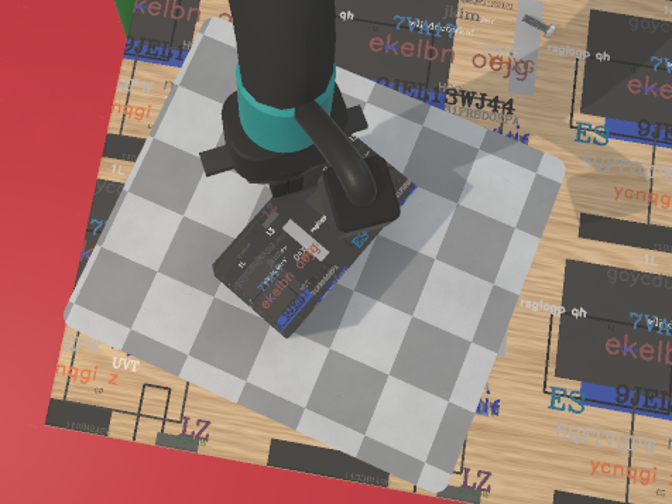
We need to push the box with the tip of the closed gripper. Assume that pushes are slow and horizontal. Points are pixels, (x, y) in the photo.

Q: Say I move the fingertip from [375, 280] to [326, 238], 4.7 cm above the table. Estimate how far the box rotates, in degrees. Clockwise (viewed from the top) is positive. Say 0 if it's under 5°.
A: 0
